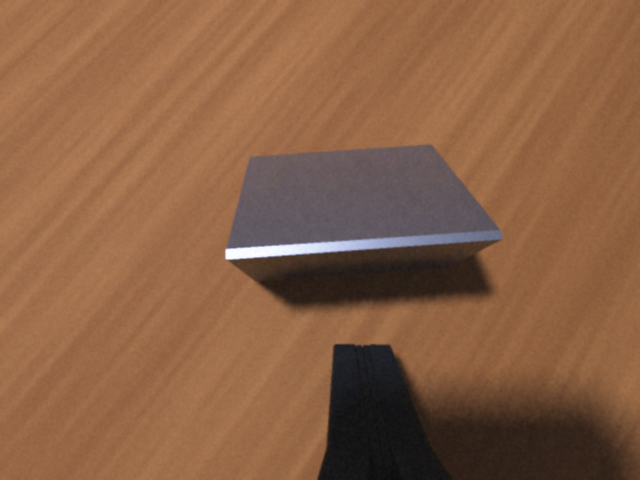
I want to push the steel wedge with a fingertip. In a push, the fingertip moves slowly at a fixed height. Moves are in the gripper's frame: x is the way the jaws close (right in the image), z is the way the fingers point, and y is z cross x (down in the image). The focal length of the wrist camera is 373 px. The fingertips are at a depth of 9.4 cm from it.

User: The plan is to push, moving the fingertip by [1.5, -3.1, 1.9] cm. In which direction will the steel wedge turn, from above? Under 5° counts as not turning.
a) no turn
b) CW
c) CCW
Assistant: c

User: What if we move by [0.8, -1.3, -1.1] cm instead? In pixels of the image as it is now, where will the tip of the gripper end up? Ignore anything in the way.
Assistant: [403, 365]

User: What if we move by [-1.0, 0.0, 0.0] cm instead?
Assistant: [319, 377]

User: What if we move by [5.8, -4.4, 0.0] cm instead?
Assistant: [638, 210]
